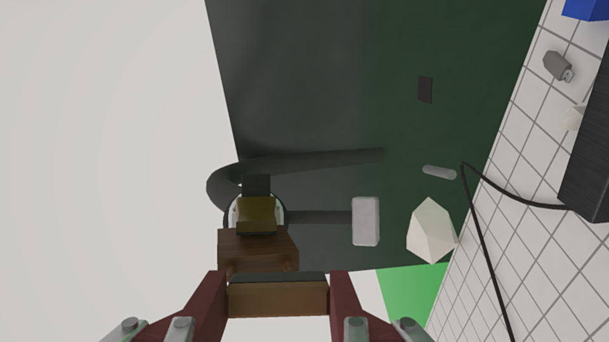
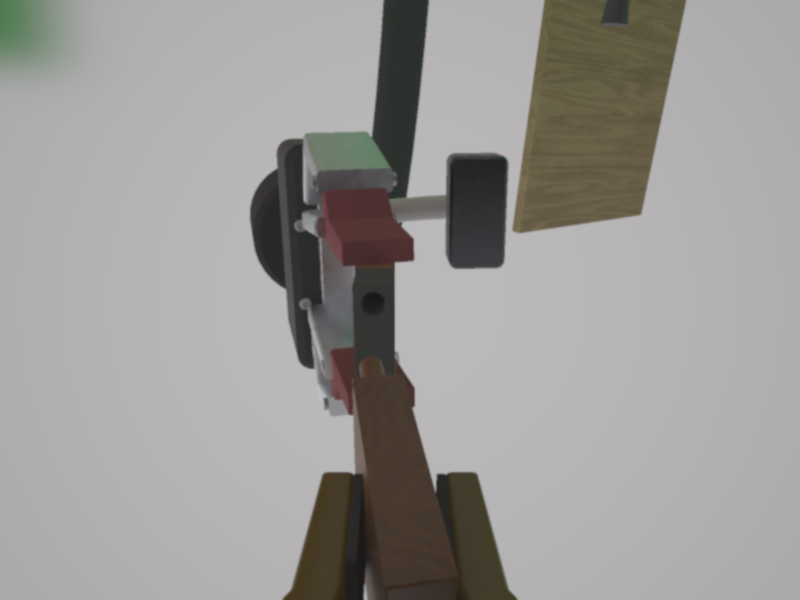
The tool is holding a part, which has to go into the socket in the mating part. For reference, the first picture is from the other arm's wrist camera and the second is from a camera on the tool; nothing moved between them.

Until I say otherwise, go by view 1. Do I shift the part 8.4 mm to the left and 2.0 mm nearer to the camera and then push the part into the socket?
Not yet. That move goes the wrong way. Swing the part's back end 12 degrees to the right and 7 degrees further from the camera, pivoting on its tip. Shift the part 8.4 mm to the right and 2.0 mm nearer to the camera. Then push it straight in.
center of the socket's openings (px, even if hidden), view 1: (279,284)
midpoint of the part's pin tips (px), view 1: (262,275)
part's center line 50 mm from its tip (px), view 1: (252,241)
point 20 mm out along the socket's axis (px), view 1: (280,271)
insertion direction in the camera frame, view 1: [0.05, -0.01, -1.00]
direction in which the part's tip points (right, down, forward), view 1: [0.24, 0.14, -0.96]
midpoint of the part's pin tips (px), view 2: (370,410)
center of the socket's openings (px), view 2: (374,353)
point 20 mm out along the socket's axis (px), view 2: (371,389)
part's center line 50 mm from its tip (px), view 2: (404,589)
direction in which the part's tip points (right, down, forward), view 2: [-0.16, -0.51, 0.84]
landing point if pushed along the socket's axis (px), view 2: (373,382)
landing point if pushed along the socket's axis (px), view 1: (259,285)

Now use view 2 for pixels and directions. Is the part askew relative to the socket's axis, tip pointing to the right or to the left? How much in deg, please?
left, 10 degrees
